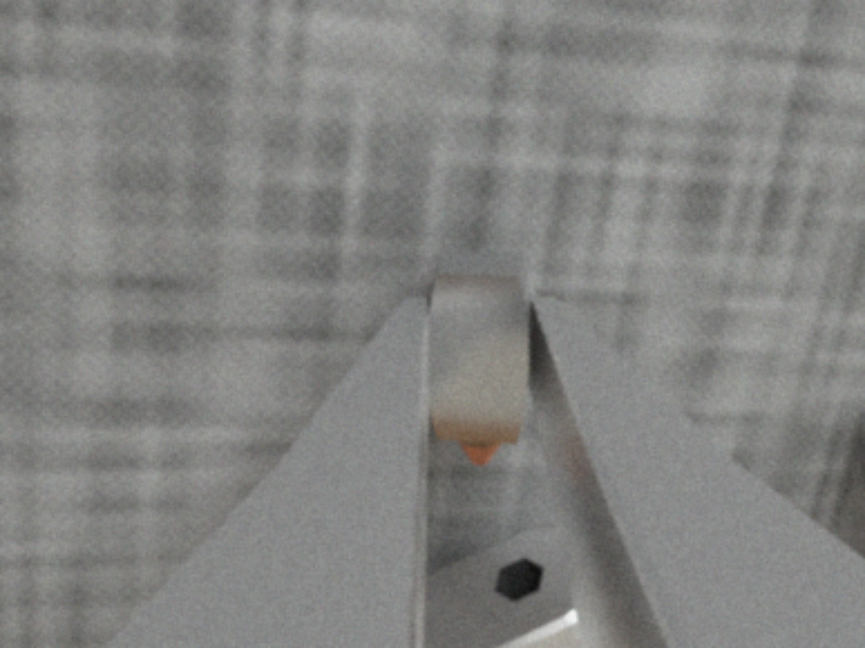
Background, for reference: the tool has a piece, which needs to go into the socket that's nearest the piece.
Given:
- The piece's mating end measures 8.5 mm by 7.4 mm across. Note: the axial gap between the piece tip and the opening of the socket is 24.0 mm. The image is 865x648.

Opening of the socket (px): (519, 579)
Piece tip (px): (479, 460)
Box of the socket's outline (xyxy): [495, 558, 543, 600]
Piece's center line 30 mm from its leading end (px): (481, 298)
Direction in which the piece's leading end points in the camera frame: [0.00, 0.98, 0.22]
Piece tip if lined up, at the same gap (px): (477, 476)
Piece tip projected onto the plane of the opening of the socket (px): (520, 561)
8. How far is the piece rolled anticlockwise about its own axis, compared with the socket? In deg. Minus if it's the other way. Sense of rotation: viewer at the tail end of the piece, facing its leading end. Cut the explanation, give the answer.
-18
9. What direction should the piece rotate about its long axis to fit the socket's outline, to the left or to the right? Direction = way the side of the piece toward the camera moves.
Right
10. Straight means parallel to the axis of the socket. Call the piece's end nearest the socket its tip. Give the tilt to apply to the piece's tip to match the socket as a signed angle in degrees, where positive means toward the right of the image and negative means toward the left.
+20°
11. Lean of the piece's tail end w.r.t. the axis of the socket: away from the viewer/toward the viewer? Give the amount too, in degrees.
Away, 4°
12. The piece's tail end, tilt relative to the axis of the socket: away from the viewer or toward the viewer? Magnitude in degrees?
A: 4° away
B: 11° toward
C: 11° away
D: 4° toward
A
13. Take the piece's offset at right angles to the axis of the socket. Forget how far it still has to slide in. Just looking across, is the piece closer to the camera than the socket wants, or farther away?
farther away
